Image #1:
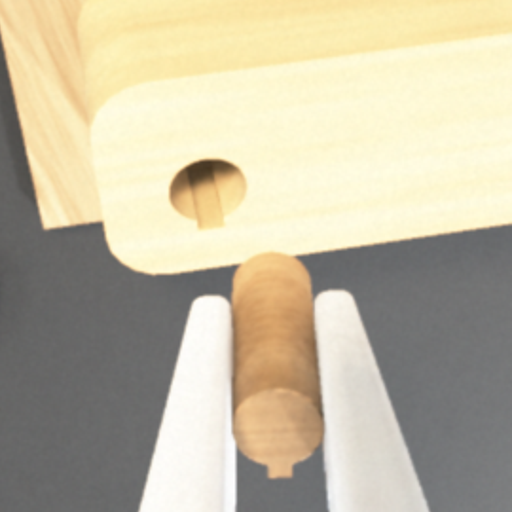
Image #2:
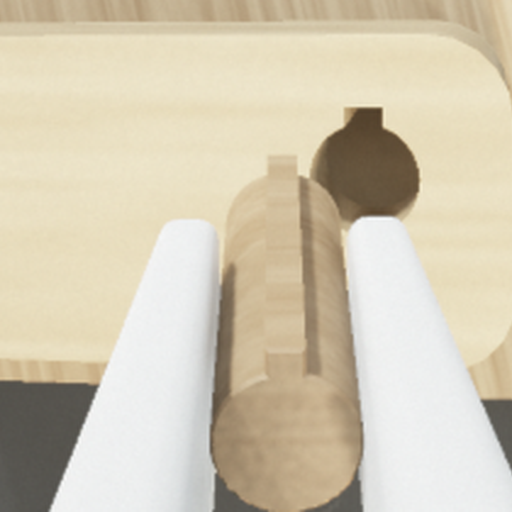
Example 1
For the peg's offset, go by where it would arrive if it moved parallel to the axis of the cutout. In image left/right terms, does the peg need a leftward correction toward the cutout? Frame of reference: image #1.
Yes
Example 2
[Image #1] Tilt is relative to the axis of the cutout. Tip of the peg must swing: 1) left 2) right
1
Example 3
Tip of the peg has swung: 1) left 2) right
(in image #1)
2
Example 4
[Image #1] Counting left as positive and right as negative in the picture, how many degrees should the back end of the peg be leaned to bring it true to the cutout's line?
-6°
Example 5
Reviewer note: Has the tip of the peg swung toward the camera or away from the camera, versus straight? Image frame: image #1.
The tip has swung 15° away from the camera.
